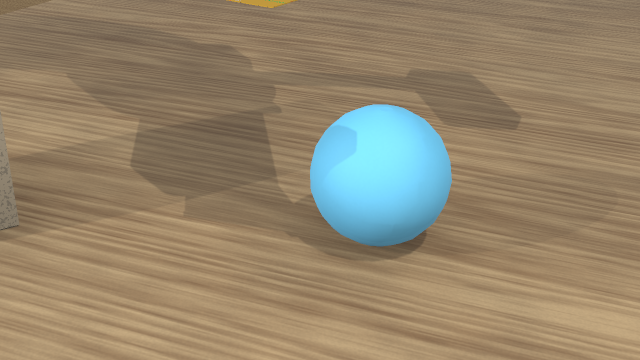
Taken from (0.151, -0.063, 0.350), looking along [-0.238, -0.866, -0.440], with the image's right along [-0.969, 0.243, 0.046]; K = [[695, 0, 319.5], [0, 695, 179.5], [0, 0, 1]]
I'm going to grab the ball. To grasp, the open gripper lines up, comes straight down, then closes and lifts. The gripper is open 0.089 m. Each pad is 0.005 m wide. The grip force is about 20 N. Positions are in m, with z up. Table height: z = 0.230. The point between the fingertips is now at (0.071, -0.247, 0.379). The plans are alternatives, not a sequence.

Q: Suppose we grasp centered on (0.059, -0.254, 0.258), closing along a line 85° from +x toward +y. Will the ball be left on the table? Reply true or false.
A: true

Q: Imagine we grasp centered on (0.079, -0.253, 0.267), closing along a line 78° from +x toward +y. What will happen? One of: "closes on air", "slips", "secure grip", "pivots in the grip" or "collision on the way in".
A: slips
